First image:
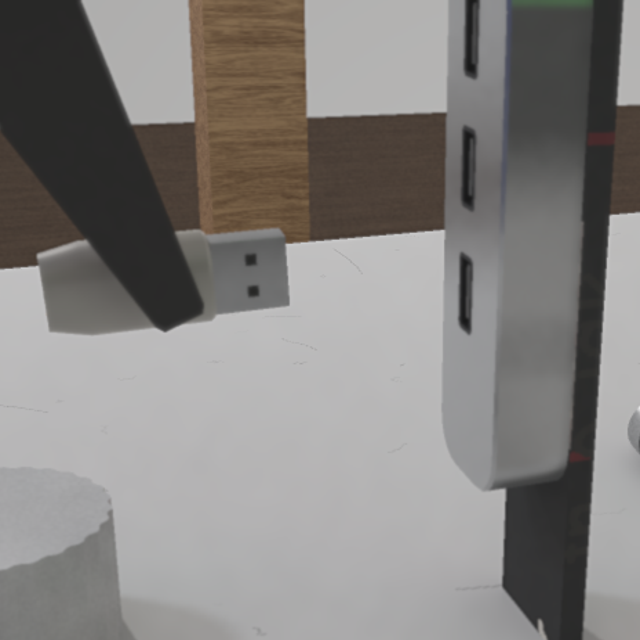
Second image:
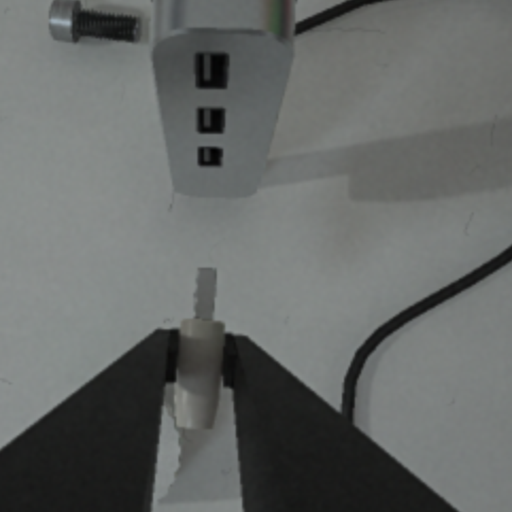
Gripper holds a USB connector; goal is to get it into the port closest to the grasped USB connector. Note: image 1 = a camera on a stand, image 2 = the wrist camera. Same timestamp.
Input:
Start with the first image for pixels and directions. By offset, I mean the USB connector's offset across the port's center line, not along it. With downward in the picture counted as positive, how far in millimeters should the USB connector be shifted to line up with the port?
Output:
+7 mm
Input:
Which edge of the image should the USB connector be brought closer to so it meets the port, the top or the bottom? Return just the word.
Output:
bottom
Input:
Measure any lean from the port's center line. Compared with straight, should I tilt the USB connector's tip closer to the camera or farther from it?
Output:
Farther from the camera.
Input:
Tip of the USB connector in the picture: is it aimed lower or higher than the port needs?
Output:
higher
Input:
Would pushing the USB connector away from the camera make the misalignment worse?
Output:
No
